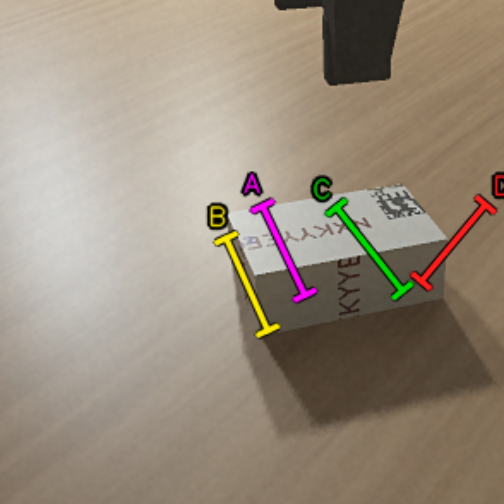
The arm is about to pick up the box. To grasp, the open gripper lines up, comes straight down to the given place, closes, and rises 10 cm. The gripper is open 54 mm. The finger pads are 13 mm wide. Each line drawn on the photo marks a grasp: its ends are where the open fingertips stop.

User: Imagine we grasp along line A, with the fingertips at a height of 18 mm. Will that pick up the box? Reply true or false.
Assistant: true
